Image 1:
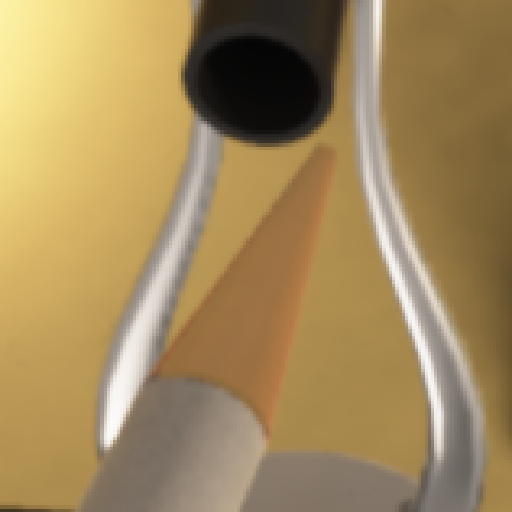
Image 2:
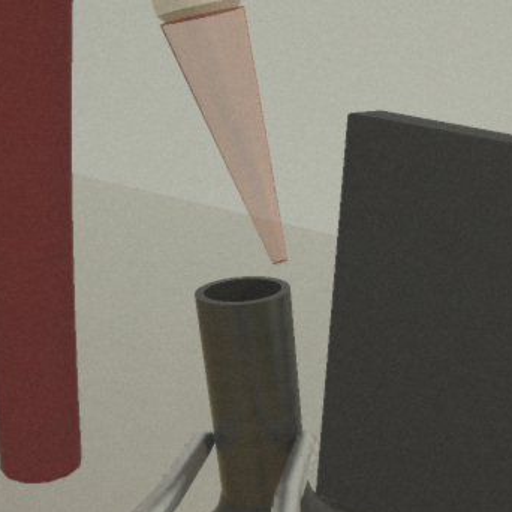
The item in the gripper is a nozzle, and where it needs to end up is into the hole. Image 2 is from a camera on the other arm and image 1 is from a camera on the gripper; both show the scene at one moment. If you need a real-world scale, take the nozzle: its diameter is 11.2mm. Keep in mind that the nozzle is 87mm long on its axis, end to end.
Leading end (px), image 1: [326, 154]
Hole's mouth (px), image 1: [258, 86]
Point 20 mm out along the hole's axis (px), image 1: [231, 224]
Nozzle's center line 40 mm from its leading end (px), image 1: [178, 469]
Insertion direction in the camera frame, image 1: [-0.03, -0.74, 0.68]
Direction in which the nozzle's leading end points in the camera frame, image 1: [0.18, -0.73, 0.66]
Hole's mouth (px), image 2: [243, 289]
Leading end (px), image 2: [280, 262]
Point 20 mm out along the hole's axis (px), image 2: [228, 158]
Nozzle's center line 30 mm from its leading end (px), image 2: [213, 50]
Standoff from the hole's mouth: 5.3 mm
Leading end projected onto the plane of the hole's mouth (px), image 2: [283, 296]
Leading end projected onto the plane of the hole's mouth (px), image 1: [331, 119]
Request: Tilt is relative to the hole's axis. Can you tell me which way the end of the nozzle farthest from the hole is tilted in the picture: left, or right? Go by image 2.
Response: Left
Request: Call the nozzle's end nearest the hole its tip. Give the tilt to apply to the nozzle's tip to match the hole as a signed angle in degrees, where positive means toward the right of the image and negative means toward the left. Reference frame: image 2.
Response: -12°
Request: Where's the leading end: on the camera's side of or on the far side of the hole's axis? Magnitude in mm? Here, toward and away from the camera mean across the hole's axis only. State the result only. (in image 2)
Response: Camera's side, 4.8 mm
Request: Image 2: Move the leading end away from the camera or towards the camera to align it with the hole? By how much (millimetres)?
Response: Away, 4.8 mm
